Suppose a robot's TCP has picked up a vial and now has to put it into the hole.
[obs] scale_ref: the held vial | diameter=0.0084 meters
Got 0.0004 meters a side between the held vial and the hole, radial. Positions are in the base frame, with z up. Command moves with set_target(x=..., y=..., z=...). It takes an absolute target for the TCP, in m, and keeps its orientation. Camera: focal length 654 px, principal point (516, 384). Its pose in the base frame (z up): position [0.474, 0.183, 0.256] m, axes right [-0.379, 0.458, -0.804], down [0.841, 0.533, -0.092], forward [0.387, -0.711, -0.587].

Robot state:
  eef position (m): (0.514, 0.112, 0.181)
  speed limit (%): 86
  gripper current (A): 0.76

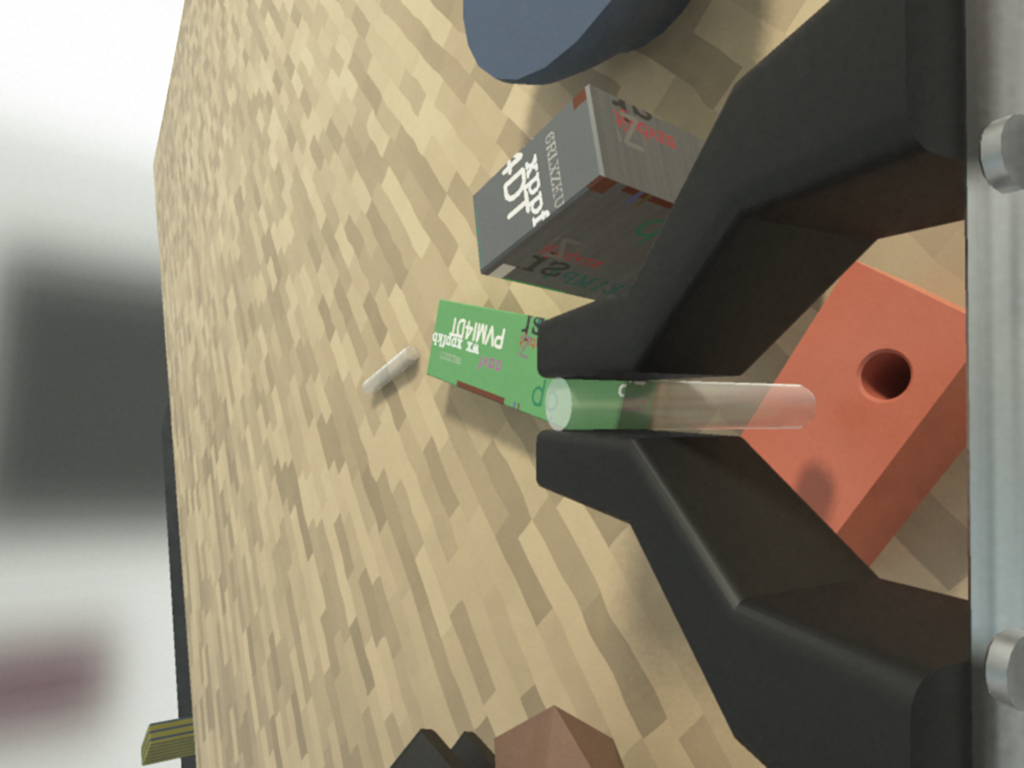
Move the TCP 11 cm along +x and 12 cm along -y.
set_target(x=0.624, y=-0.008, z=0.181)
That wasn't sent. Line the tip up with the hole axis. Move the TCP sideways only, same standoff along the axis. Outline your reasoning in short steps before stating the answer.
Now at (0.514, 0.112, 0.181)
Move by (-0.011, 0.005, 0.000)
x: 0.514 - 0.011 = 0.503
y: 0.112 + 0.005 = 0.117
z: 0.181 + 0.000 = 0.181
Answer: set_target(x=0.503, y=0.117, z=0.181)
